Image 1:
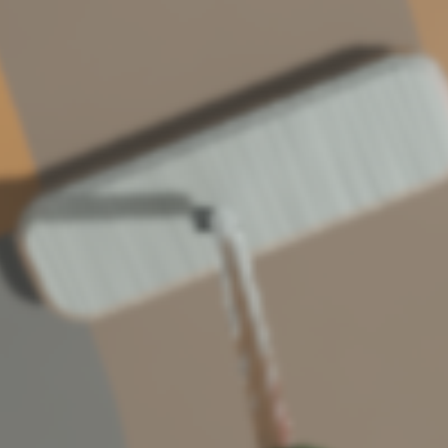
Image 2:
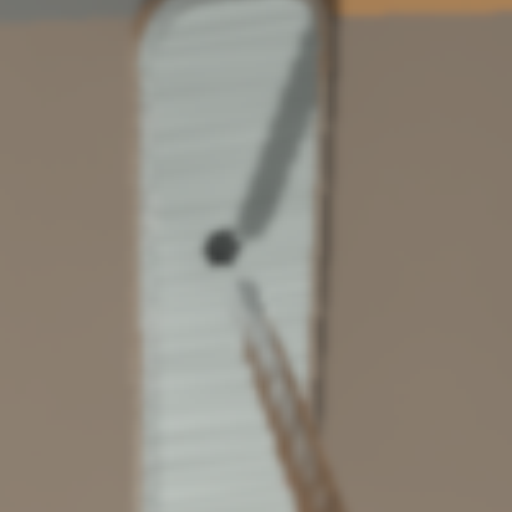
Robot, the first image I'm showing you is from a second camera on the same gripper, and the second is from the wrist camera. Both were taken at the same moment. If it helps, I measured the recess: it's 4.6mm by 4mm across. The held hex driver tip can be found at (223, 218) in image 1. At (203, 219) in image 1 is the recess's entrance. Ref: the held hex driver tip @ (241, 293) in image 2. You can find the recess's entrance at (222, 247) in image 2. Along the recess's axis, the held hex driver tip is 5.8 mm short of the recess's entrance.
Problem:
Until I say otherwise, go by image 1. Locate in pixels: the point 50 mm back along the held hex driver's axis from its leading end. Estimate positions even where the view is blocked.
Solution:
(264, 396)
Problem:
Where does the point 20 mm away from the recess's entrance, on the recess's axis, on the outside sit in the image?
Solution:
(198, 265)
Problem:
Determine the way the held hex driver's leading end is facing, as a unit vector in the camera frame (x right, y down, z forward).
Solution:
[-0.14, -0.34, 0.93]
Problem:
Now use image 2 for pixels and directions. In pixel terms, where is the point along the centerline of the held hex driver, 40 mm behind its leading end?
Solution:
(301, 459)
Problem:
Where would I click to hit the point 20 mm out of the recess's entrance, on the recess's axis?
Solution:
(275, 302)
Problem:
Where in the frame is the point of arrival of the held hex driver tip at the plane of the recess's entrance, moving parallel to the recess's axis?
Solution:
(227, 278)
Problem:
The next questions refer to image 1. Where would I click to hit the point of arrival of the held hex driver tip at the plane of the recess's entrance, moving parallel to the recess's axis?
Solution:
(224, 206)
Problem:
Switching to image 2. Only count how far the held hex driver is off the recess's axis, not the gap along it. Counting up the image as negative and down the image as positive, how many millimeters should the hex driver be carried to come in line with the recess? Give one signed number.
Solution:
-3.3 mm
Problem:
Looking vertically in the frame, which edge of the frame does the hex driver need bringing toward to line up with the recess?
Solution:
The top edge
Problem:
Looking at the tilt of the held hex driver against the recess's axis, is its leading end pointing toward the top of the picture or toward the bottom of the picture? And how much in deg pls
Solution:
up, 5 degrees
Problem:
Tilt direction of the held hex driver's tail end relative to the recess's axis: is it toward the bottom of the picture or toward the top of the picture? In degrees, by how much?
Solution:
down, 5 degrees
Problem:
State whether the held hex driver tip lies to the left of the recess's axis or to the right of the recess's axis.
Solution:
right
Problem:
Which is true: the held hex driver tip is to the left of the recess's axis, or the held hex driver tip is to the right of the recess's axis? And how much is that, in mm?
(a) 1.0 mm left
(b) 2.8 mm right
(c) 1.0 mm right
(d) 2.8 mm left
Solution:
c
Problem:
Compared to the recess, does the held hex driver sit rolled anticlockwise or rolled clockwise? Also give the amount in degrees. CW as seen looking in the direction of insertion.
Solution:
Hard to tell from this view: probably between 28 degrees clockwise and 5 degrees anticlockwise. I'd look again from closer, or from another side.
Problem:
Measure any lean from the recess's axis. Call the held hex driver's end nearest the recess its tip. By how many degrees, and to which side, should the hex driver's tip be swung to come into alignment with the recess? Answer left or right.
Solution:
7 degrees, left
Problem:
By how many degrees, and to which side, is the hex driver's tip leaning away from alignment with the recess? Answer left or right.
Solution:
7 degrees, right
